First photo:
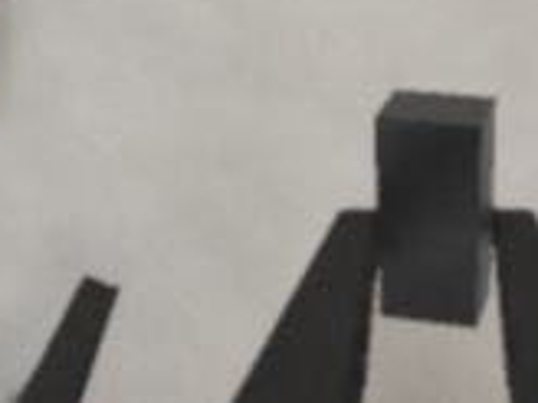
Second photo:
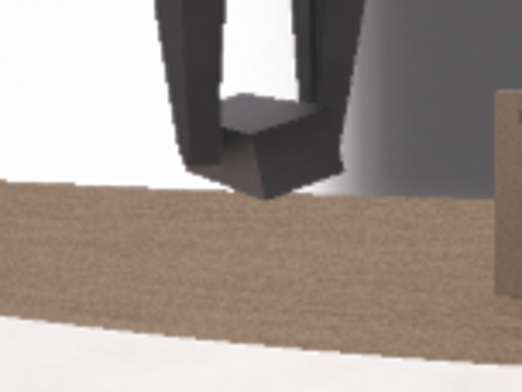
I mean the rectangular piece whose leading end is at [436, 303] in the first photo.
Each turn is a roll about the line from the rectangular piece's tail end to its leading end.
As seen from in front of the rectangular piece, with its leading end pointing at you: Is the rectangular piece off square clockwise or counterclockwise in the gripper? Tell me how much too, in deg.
13° counterclockwise

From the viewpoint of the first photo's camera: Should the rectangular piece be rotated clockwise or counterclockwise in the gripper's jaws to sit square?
Counterclockwise

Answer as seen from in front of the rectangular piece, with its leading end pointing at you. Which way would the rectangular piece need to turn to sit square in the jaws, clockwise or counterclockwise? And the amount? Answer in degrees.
13° clockwise
